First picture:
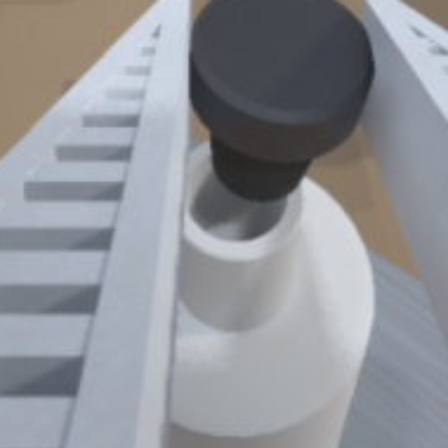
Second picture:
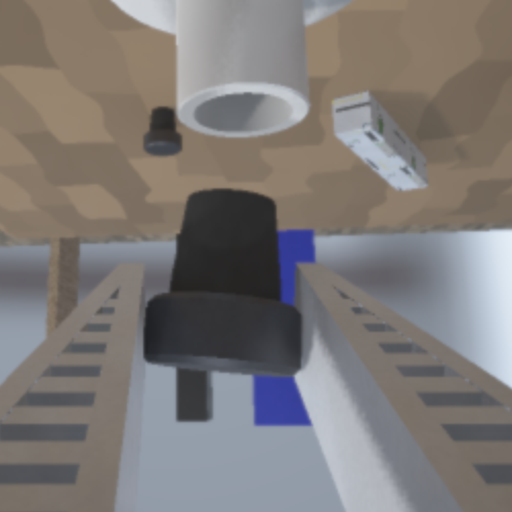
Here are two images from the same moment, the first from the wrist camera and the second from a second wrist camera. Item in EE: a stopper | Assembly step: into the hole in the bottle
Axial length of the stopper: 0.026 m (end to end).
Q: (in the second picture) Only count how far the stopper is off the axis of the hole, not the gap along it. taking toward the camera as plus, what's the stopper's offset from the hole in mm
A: +5.1 mm
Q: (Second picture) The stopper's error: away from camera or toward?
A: Toward the camera.
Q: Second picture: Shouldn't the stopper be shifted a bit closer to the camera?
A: No
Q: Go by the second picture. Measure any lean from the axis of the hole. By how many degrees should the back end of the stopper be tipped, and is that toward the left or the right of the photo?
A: 5°, toward the right.
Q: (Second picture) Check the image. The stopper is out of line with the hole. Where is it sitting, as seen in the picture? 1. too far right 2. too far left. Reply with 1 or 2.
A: 2
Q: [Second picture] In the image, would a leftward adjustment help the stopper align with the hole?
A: No
